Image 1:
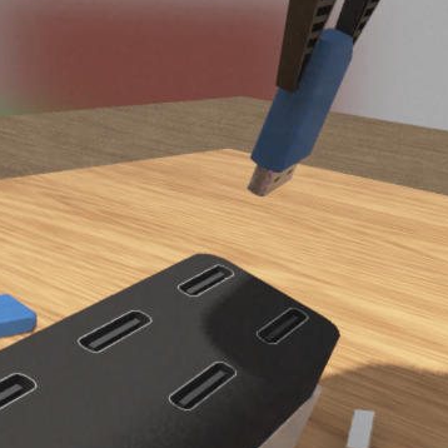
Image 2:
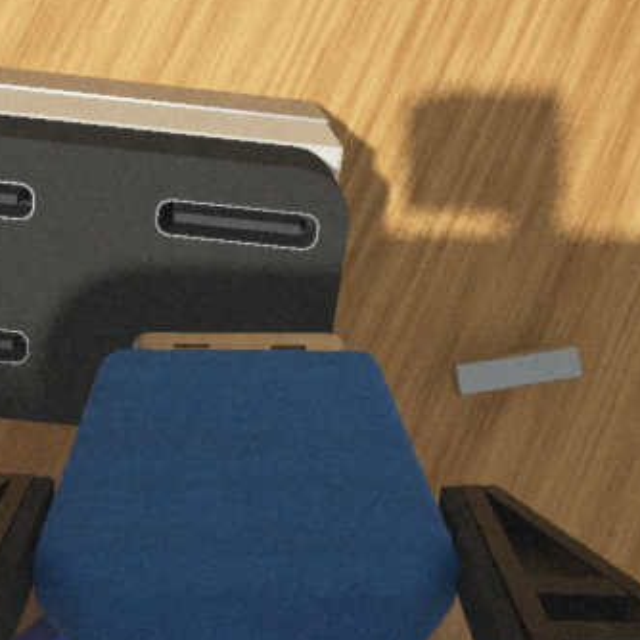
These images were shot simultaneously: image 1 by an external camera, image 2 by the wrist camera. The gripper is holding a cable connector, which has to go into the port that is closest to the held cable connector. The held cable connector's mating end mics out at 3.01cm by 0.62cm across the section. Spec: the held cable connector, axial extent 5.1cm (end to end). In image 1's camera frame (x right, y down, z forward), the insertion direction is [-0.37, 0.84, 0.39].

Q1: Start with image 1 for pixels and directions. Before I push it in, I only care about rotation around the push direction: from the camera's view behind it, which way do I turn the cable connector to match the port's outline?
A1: Clockwise
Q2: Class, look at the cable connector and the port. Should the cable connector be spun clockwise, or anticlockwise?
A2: clockwise
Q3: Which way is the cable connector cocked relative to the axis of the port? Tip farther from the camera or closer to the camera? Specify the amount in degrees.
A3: 1° closer
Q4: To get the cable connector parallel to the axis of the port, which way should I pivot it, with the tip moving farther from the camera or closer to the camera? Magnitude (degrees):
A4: 1° farther
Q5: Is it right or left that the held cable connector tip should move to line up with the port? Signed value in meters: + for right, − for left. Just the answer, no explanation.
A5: -0.0072
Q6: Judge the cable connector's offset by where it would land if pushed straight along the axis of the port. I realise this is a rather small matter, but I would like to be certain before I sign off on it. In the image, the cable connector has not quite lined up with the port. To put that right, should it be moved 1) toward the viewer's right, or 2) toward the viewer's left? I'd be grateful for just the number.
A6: 2
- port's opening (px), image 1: [206, 280]
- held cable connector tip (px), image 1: [269, 183]
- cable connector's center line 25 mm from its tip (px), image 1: [299, 113]
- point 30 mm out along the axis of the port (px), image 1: [237, 203]
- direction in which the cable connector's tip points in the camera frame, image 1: [-0.38, 0.84, 0.37]
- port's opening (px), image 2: [237, 224]
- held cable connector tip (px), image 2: [239, 352]
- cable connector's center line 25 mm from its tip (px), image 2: [242, 451]
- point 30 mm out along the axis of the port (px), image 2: [235, 279]
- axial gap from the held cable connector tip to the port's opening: 0.0407 m
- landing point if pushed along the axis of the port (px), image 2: [240, 260]
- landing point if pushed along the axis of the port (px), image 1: [226, 289]
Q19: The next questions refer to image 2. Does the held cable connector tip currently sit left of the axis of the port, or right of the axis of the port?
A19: right
